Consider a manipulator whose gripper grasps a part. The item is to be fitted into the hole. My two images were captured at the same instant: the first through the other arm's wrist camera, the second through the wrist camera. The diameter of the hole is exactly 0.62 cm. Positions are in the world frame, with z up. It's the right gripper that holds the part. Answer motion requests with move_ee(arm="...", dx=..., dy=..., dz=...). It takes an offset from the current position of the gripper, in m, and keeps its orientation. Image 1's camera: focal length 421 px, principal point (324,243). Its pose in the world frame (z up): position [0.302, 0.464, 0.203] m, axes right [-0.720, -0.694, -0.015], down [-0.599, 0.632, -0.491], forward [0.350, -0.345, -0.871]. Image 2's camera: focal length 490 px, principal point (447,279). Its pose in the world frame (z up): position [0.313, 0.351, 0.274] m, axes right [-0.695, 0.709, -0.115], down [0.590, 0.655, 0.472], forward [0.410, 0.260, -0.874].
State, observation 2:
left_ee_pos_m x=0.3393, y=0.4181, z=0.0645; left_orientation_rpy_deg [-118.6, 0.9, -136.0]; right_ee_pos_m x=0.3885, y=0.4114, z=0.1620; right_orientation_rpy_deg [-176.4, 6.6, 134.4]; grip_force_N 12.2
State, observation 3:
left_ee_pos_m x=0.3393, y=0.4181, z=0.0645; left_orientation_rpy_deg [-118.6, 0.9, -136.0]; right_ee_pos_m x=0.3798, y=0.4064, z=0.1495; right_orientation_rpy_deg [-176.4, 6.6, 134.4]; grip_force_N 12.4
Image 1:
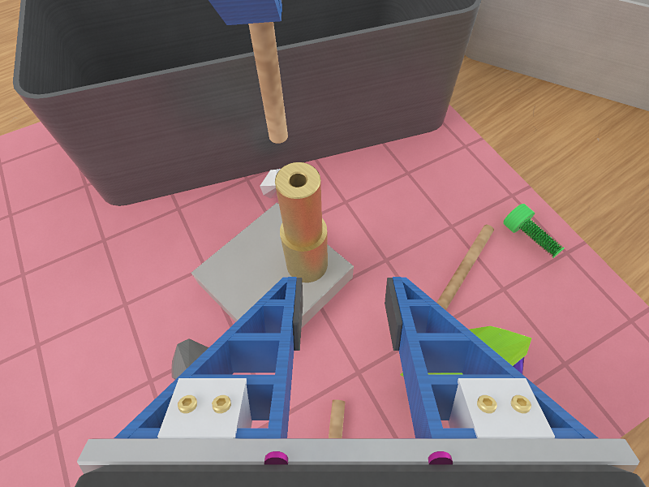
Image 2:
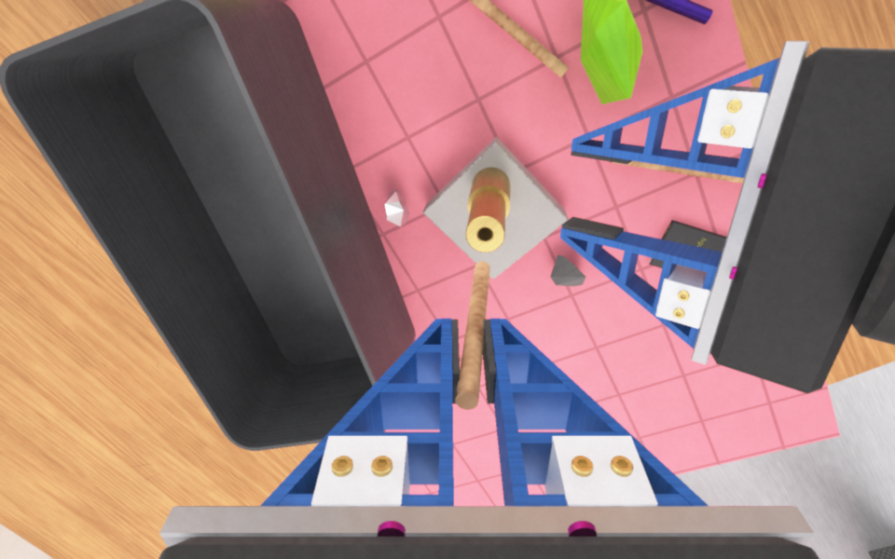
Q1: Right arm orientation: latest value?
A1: [-176.4, 6.6, 134.4]
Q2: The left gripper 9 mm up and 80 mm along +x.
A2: move_ee(arm="left", dx=0.0800, dy=0.0000, dz=0.0090)
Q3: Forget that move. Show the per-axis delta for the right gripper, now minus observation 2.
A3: x=-0.0087, y=-0.0050, z=-0.0125
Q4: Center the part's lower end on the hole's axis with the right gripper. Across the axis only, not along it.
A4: move_ee(arm="right", dx=-0.0030, dy=-0.0033, dz=0.0000)
